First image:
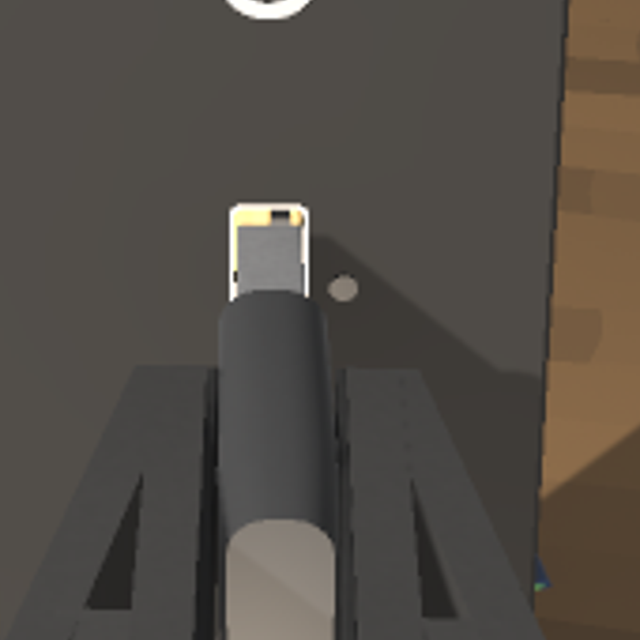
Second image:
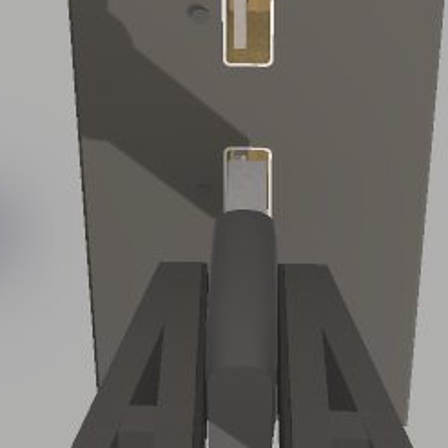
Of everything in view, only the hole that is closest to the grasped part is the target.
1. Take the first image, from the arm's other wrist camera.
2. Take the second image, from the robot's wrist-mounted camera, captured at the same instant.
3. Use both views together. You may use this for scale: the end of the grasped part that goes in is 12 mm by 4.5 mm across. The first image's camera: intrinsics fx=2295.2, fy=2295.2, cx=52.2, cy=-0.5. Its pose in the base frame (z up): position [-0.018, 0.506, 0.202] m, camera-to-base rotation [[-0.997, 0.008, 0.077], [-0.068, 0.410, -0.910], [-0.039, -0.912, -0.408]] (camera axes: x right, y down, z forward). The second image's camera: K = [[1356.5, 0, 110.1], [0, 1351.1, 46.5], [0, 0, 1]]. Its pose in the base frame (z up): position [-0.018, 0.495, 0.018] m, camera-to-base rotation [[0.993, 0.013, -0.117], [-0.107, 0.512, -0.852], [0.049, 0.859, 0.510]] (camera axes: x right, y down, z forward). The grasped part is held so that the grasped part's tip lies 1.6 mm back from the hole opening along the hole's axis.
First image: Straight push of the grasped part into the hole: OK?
Yes. It's lined up and straight, so push it straight in.
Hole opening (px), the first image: (268,285)
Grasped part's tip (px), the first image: (269,296)
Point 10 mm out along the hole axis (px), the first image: (271,363)
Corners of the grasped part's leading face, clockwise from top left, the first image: (236,222), (301,222), (300,369), (237,368)
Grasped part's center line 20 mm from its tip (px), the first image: (274,466)
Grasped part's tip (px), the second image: (247,200)
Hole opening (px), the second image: (247,192)
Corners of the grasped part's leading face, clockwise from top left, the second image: (228,158), (267,159), (266,240), (228,239)
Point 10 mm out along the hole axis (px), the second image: (245,245)
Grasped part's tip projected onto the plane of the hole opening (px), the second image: (247,192)
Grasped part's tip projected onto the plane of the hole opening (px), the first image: (268,285)

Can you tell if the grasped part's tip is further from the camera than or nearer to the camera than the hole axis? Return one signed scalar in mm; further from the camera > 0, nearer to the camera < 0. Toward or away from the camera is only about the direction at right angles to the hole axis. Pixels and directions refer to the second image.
0
